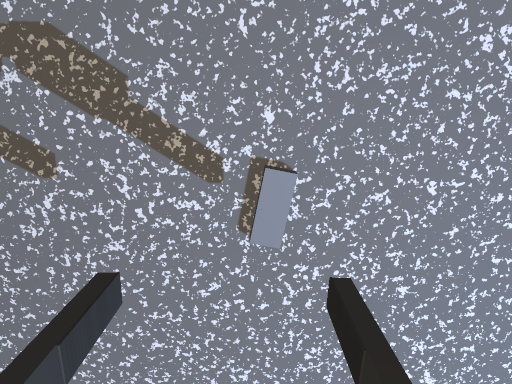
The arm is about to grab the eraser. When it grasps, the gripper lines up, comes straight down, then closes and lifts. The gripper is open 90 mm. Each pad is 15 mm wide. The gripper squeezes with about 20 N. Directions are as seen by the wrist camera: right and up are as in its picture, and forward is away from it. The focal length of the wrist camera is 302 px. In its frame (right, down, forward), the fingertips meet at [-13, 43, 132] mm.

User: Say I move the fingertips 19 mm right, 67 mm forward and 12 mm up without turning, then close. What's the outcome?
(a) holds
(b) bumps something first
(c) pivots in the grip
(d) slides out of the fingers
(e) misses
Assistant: a

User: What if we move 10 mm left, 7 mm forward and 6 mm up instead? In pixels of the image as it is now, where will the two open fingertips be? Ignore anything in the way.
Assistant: [107, 268] and [303, 273]

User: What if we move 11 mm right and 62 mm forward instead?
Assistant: [181, 256] and [321, 260]

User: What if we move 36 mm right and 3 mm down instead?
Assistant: [203, 295] and [408, 300]

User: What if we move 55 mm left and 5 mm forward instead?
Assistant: [5, 283] and [204, 288]

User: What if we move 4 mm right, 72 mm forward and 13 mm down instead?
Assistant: [175, 273] and [308, 276]

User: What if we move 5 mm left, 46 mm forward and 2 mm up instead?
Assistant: [147, 258] and [300, 262]

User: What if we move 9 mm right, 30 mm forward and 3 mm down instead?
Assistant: [162, 275] and [330, 279]
